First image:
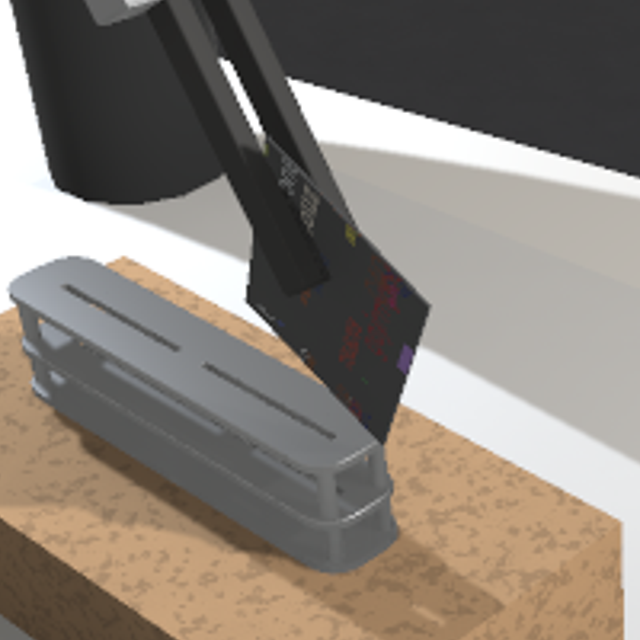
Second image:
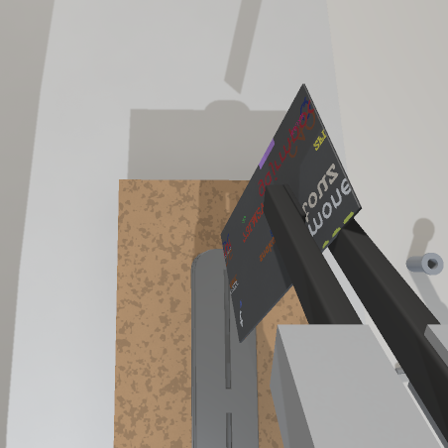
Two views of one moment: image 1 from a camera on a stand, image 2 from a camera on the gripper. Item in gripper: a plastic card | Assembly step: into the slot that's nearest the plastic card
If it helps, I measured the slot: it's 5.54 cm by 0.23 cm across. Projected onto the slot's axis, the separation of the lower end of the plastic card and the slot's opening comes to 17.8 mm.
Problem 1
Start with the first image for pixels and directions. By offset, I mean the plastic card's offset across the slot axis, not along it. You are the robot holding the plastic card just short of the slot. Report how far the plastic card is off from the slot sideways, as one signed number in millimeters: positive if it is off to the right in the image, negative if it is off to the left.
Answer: +13.7 mm

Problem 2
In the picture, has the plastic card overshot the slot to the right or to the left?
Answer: It has overshot to the right.

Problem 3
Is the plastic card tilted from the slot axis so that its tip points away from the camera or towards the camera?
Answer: Away

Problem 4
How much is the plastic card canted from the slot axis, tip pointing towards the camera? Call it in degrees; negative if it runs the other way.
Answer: -34

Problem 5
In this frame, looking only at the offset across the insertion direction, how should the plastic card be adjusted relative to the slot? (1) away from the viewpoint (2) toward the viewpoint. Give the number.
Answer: 1

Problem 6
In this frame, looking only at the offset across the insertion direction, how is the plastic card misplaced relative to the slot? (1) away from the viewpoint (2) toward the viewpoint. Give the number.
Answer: 2
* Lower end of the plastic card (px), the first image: x=314, y=372
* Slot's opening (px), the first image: x=266, y=399
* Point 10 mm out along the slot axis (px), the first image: x=262, y=369
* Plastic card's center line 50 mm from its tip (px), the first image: x=332, y=290
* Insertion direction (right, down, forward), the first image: [-0.01, 0.80, 0.60]
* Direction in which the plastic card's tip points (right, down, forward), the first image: [-0.27, 0.35, 0.90]
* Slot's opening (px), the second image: x=227, y=328
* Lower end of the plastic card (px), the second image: x=229, y=283
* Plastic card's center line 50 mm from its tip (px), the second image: x=277, y=213
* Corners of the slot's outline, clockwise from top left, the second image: x=224, y=269, x=228, y=269, x=230, y=388, x=225, y=388
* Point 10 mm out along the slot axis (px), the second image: x=230, y=331
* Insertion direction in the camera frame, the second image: [-0.03, 0.14, 0.99]
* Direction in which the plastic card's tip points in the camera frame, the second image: [-0.25, 0.63, 0.74]
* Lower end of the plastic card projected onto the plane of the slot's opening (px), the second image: x=224, y=282
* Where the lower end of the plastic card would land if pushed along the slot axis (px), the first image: x=322, y=427

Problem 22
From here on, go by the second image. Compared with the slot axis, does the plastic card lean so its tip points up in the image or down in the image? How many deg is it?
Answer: Down, 32 deg

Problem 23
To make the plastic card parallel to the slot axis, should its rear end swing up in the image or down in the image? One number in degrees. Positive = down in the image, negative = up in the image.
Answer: 32
